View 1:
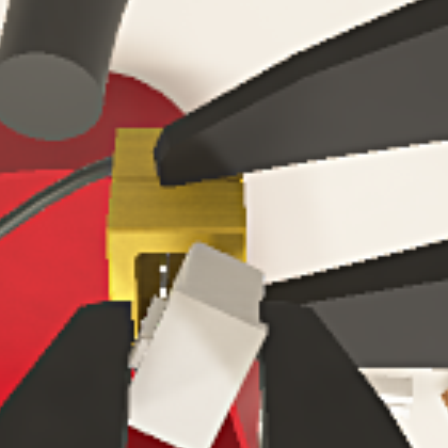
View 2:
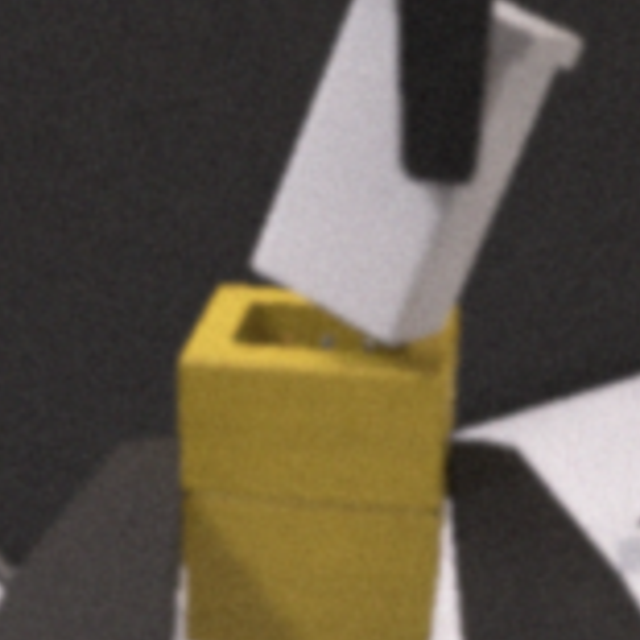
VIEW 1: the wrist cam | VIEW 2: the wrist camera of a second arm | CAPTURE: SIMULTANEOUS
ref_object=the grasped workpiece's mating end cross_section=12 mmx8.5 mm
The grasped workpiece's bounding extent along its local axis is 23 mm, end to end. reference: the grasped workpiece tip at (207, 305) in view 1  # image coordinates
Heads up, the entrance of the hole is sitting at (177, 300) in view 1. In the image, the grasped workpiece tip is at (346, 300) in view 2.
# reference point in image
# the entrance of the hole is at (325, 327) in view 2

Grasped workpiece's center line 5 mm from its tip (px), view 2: (373, 235)
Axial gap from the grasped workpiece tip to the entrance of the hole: 3.4 mm
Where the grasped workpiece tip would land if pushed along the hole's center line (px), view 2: (345, 346)
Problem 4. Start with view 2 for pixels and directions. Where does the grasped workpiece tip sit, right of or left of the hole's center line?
Right
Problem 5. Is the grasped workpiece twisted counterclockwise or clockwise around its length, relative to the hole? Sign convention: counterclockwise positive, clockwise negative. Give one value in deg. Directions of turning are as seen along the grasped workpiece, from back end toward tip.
-23
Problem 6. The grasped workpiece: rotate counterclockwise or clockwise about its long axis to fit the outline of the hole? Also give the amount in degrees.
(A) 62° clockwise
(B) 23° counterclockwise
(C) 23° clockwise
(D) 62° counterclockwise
B
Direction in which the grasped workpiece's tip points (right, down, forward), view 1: [0.13, -0.32, 0.94]
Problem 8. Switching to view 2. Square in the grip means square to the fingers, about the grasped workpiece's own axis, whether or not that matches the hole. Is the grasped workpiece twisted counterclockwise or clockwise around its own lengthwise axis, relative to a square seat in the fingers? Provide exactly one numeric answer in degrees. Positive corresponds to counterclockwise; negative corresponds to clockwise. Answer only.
-24
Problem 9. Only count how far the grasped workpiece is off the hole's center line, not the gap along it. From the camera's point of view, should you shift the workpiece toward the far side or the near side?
The far side
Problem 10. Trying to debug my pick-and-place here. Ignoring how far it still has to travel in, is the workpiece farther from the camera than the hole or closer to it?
Closer
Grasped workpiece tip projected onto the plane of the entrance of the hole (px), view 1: (207, 287)
